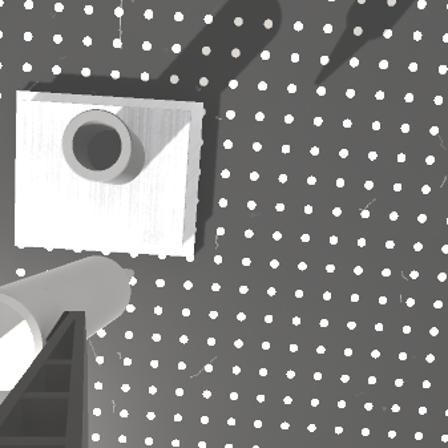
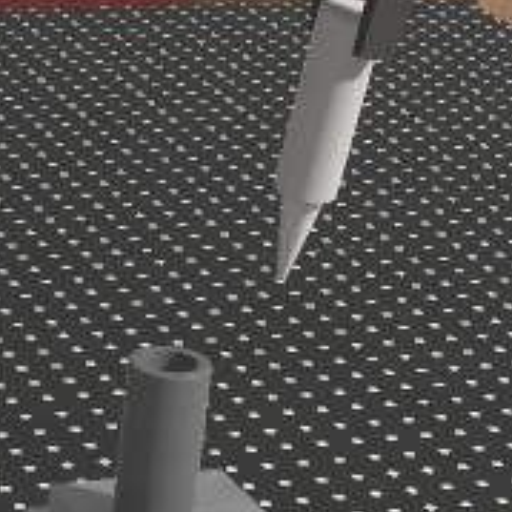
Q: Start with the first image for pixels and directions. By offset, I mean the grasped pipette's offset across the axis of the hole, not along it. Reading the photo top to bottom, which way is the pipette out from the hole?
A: Toward the bottom
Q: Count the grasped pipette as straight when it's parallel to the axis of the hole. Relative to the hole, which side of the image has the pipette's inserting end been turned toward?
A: Right
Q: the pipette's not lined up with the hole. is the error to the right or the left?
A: to the right
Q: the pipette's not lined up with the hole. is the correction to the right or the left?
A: to the left
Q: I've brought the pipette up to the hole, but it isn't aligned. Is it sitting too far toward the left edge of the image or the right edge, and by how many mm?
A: The right edge, 11.2 mm
